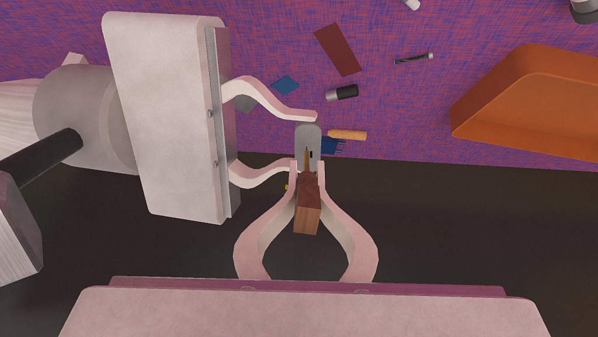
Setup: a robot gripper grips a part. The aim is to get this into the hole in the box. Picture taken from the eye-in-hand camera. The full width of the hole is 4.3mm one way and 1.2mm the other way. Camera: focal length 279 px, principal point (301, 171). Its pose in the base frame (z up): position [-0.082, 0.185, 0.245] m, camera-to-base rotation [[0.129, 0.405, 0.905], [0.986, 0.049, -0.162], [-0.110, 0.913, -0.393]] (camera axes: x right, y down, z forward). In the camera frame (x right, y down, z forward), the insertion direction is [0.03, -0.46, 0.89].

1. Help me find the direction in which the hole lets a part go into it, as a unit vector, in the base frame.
[0.62, -0.14, -0.77]
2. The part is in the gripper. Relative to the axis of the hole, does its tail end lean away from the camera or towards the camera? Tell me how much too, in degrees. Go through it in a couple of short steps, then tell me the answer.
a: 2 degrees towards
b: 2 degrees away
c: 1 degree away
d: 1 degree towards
Tip at (306, 149)
50 mm back along its center line: (306, 190)
If it were straight, that would be at (305, 193)
The difference has a component of 3.8 px towards the camera
At about 1.97 px/mm, that's 3.8 / 1.97 = 1.9 mm
Its tail end leans asin(1.9 / 50) = 2° that way, so its tip points away from the camera
Answer: a
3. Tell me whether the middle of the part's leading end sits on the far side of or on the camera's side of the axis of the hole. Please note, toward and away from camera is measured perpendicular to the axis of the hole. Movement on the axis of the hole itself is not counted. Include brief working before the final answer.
Tip at (306, 149), hole at (311, 154)
Gap along the axis ≈ 2.0 mm
Pushed straight in, it lands at (306, 147)
Its miss has a component of 6.8 px towards the camera
Scale that way ≈ 1.52 px/mm
Offset = 6.8 / 1.52 = 4.5 mm
Answer: Camera's side
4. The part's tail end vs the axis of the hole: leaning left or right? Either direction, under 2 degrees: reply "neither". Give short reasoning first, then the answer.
Tip at (306, 149)
50 mm back along its center line: (306, 190)
If it were straight, that would be at (305, 193)
The difference has a component of 1.7 px right
At about 2.3 px/mm, that's 1.7 / 2.3 = 0.7 mm
Its tail end leans asin(0.7 / 50) = 1° that way, so its tip points left
Answer: neither
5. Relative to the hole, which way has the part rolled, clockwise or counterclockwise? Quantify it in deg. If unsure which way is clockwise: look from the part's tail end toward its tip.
Unclear from this view: probably between 35 degrees clockwise and 7 degrees counterclockwise. A closer look or another angle would help.
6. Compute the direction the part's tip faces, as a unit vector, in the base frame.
[0.65, -0.16, -0.75]
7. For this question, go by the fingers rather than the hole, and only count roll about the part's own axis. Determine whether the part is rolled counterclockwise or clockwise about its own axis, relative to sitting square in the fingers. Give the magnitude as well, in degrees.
Can't tell exactly from this view: probably between 30 degrees clockwise and 11 degrees counterclockwise. A closer look or another angle would help.
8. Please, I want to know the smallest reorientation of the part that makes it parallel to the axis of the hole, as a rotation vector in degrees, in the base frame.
[1, 2, 0]
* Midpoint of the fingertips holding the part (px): (307, 167)
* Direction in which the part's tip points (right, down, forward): [0.01, -0.43, 0.90]
